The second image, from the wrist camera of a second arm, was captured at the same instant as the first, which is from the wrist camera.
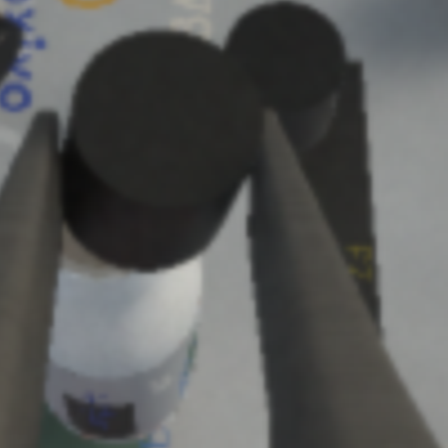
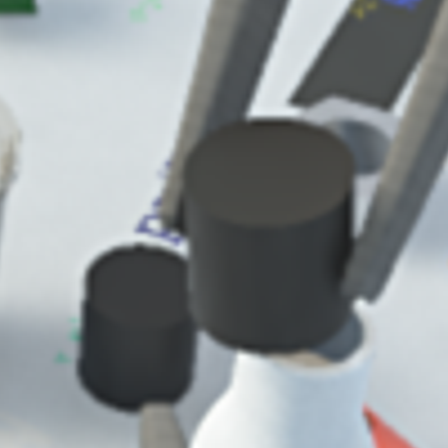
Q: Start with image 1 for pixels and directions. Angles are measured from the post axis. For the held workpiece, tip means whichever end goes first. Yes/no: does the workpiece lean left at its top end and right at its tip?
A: no
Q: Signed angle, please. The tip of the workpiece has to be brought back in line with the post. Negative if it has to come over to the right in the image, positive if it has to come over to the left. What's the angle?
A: -8°
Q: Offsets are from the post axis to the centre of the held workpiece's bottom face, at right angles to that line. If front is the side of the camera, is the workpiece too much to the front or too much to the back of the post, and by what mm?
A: Too much to the back, 1 mm.
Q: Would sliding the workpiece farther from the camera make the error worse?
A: Yes
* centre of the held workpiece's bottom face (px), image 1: (142, 190)
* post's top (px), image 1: (100, 211)
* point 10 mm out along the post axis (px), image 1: (97, 183)
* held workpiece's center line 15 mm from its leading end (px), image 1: (159, 139)
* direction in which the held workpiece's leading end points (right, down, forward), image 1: [-0.13, 0.44, 0.89]
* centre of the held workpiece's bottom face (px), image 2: (272, 301)
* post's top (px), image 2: (310, 327)
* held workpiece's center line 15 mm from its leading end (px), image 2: (270, 210)
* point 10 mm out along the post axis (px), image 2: (321, 270)
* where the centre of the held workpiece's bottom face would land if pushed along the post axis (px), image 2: (269, 321)
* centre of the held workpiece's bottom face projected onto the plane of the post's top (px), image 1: (142, 200)
